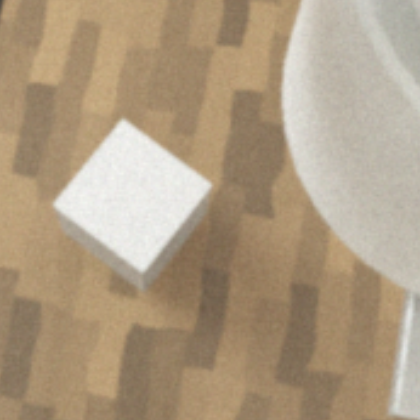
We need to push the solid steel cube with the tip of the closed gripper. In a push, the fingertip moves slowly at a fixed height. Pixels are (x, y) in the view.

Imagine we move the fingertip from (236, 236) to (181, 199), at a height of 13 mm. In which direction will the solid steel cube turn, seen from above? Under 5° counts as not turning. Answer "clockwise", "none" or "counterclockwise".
counterclockwise

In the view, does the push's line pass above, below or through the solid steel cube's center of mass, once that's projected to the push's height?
Above it

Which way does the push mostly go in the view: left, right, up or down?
left
